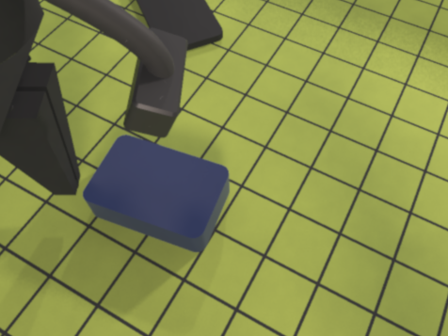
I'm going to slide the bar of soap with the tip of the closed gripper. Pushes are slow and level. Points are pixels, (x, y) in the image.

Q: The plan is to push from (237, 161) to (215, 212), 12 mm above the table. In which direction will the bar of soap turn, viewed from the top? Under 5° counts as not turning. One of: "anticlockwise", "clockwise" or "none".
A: clockwise
